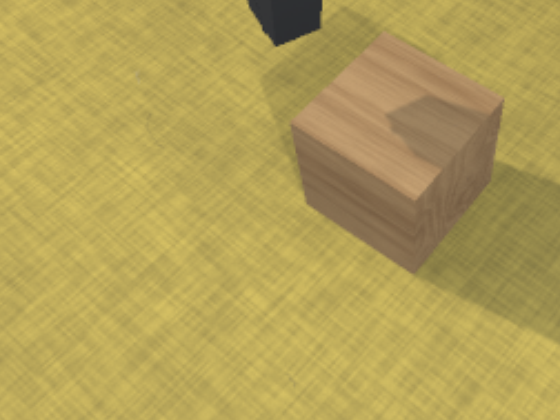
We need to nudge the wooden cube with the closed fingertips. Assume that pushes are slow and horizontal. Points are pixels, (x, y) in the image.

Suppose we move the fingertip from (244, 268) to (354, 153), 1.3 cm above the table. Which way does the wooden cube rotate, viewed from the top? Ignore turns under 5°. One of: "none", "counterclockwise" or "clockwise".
clockwise
